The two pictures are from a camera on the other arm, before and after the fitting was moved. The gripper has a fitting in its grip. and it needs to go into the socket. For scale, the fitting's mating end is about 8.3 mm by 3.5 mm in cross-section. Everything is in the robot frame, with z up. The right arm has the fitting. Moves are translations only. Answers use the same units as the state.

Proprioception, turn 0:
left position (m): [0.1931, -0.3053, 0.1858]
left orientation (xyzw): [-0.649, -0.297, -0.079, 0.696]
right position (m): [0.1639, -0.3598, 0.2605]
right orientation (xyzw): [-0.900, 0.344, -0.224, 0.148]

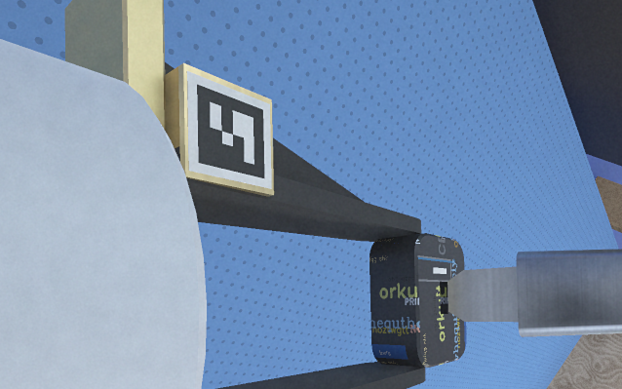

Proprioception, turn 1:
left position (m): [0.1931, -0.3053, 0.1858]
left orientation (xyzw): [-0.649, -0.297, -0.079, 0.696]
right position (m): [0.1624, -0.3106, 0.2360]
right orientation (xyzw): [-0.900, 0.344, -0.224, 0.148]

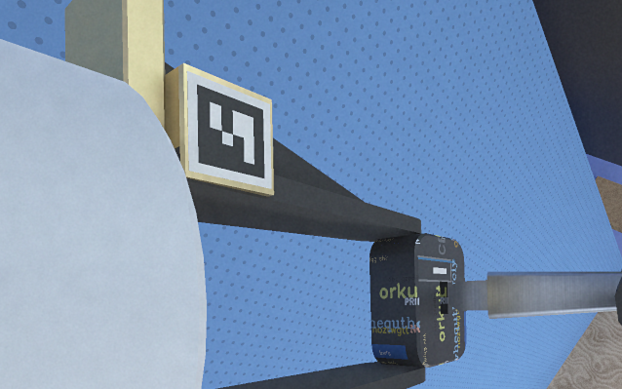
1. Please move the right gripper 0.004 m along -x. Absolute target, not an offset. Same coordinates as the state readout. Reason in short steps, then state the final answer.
Now at [0.1624, -0.3106, 0.2360]
Move by [-0.0040, 0.0000, 0.0000]
x: 0.1624 - 0.0040 = 0.1584
y: -0.3106 + 0.0000 = -0.3106
z: 0.2360 + 0.0000 = 0.2360
So: [0.1584, -0.3106, 0.2360]
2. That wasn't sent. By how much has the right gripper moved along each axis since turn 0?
[-0.0015, 0.0492, -0.0245]
